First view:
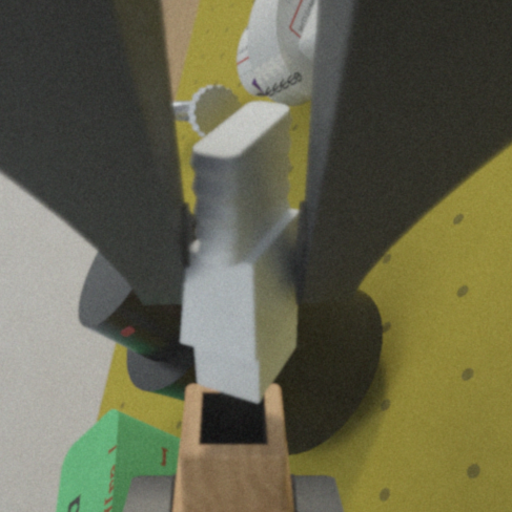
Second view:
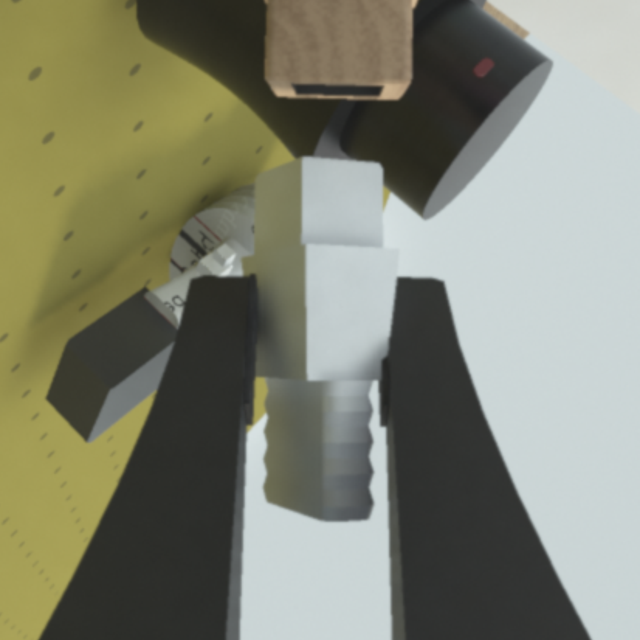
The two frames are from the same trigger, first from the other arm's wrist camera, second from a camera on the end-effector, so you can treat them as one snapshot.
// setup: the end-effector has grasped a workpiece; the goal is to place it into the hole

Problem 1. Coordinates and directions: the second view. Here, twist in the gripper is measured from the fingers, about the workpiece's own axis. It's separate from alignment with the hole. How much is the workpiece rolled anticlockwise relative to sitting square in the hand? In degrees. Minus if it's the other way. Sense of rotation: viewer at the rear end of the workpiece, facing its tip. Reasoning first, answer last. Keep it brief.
Across its tip, its midline runs from [279, 165] to [352, 171]
Square in the fingers, that would run from [276, 168] to [356, 168]
So it's rolled about 25° clockwise
Answer: -25

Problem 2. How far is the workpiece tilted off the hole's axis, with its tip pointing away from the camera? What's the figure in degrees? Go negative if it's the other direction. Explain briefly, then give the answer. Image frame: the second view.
If it were straight, the workpiece would be seen about 89° from end-on
It's seen about 80° from end-on
Its rear end leans 89 - 80 = 9° nearer to the camera, so its tip points further from the camera
Answer: 9

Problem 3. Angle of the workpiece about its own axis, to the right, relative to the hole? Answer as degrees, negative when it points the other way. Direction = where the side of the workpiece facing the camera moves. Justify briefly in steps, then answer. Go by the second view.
Across its tip, its midline runs from [279, 165] to [352, 171]
Matched to the hole, that would run from [276, 168] to [356, 168]
So it's rolled about 26° to the right
Answer: 26

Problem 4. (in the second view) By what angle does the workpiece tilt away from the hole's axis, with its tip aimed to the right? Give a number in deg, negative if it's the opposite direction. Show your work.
Tip at [316, 168]
30 mm back along its center line: [315, 431]
If it were straight, that would be at [309, 425]
The difference has a component of 6.6 px to the right
At about 8.68 px/mm, that's 6.6 / 8.68 = 0.8 mm
Its rear end leans asin(0.8 / 30) = 2° that way, so its tip points to the left
Answer: -2

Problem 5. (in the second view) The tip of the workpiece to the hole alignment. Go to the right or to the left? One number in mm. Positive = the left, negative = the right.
-2.3

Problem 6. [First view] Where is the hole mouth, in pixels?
[233, 416]

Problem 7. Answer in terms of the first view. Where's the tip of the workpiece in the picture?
[248, 367]

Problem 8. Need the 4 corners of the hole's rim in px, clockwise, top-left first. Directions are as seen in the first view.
[202, 391], [264, 391], [268, 445], [198, 445]

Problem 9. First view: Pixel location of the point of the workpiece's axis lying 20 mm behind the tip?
[246, 256]

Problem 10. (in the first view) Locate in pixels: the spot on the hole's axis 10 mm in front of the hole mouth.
[233, 364]

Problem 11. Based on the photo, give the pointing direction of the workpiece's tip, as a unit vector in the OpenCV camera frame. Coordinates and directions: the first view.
[0.03, 0.77, 0.64]

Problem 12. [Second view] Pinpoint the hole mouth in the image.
[337, 90]

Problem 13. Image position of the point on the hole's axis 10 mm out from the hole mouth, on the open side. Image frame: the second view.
[335, 173]

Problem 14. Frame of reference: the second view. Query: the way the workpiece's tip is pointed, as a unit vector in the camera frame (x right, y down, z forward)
[0.01, -0.97, 0.25]

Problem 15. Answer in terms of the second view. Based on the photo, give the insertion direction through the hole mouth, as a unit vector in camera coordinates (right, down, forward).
[0.03, -0.99, 0.10]

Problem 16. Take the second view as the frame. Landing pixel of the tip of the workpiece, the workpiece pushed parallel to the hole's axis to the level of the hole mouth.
[318, 90]

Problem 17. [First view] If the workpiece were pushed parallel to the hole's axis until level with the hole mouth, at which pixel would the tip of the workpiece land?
[247, 416]
